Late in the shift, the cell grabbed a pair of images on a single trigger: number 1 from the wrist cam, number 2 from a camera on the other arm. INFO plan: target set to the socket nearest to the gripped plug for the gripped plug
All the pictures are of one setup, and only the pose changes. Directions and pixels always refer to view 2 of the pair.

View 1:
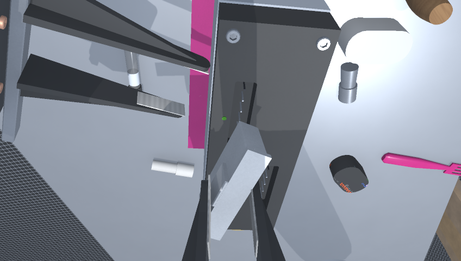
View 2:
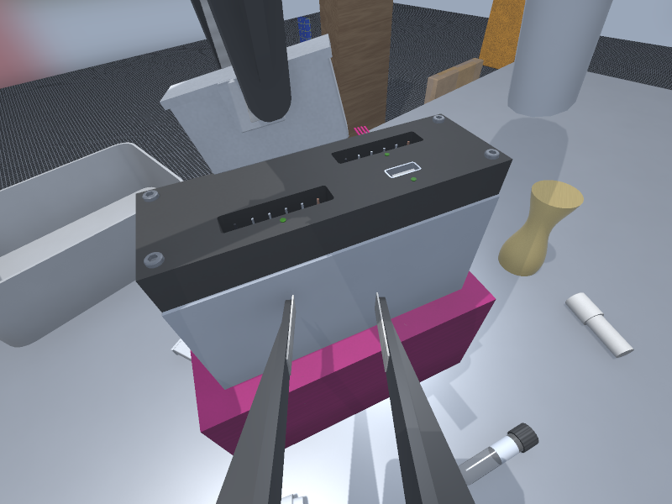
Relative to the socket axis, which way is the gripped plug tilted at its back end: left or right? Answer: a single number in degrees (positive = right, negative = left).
-12

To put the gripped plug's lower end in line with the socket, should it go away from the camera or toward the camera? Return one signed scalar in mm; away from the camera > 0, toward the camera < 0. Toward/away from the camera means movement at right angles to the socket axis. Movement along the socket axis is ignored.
6

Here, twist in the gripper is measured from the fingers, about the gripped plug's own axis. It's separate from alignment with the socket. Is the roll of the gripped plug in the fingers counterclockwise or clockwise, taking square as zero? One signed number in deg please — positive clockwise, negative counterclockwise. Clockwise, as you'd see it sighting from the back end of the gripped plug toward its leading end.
27

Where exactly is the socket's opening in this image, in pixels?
(276, 207)

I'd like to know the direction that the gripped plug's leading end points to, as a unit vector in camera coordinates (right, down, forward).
[0.26, 0.62, 0.74]

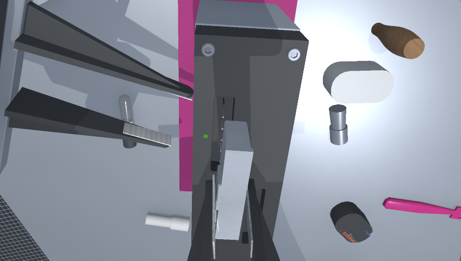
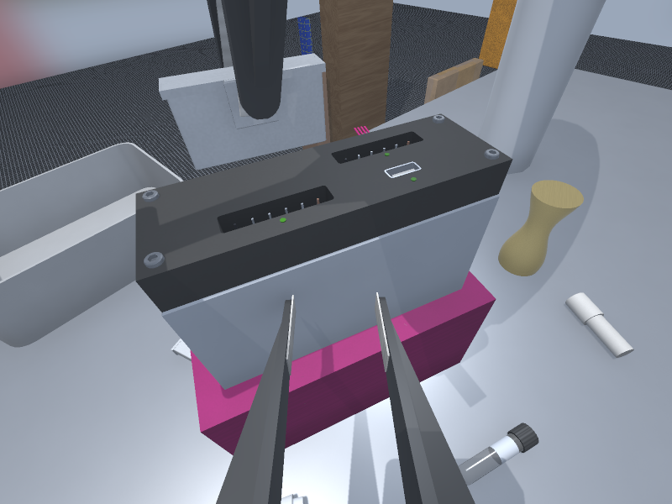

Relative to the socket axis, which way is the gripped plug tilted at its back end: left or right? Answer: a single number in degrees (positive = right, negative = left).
1

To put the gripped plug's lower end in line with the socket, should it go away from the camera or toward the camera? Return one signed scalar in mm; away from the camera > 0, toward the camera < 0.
-3

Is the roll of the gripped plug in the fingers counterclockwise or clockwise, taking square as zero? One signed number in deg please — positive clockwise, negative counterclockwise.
7

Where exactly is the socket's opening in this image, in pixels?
(276, 207)

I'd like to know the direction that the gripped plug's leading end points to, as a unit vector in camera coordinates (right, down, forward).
[0.03, 0.67, 0.74]

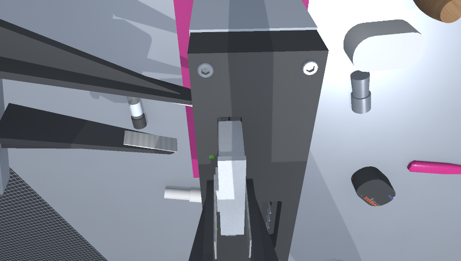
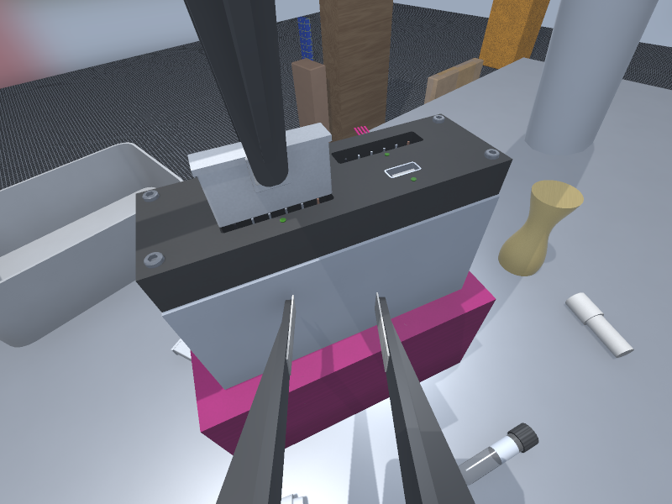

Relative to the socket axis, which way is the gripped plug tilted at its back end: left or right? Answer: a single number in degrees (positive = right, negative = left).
0

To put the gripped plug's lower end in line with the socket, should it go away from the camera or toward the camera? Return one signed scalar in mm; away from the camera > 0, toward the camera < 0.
0

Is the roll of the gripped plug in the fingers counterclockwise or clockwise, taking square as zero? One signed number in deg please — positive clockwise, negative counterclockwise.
0

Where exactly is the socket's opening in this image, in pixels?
(276, 207)

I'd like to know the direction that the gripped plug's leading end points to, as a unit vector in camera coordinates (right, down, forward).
[0.05, 0.68, 0.74]

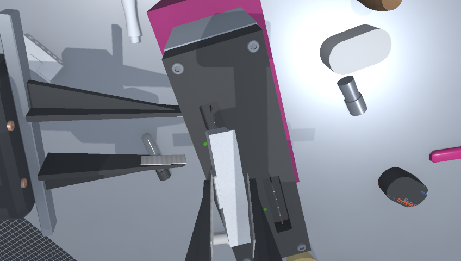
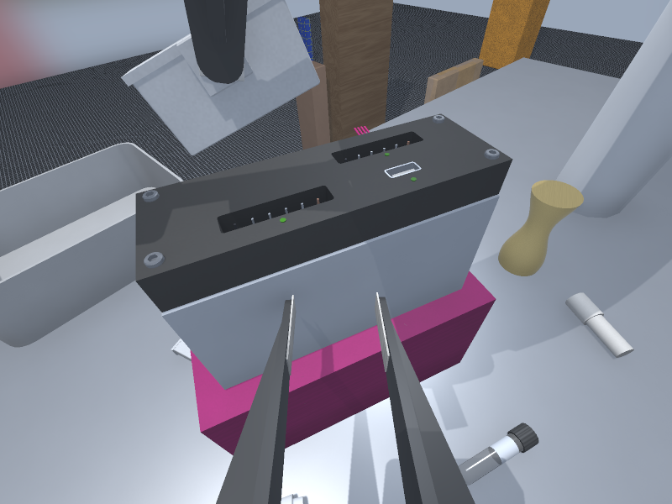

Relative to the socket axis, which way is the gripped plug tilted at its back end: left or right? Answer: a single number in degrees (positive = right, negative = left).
-19

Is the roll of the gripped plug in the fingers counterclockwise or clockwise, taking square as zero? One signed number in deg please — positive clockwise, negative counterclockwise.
-9

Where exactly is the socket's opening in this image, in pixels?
(276, 207)

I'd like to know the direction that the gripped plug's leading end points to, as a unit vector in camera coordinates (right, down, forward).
[0.39, 0.64, 0.66]

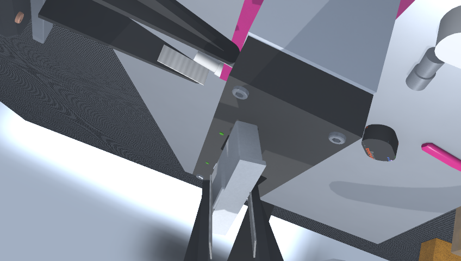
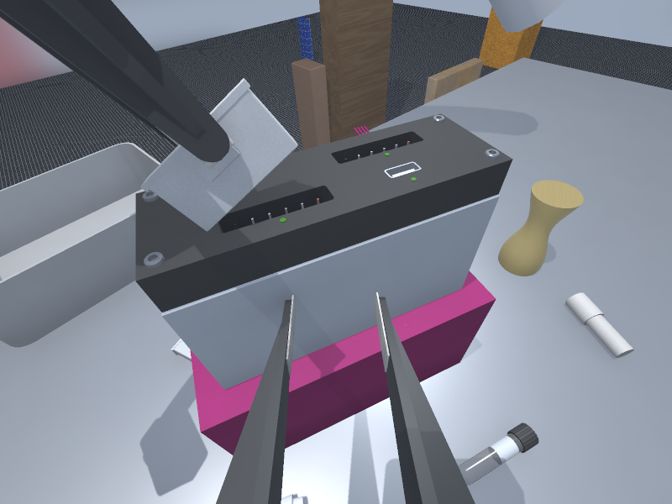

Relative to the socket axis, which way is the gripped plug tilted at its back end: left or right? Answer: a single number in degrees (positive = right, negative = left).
-32

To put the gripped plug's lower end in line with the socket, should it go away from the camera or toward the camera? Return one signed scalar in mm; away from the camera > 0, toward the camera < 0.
1

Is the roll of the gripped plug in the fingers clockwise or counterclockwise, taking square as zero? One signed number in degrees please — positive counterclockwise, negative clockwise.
-20

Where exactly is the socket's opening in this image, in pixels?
(276, 207)

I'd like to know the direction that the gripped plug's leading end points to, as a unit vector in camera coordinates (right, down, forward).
[0.61, 0.58, 0.55]
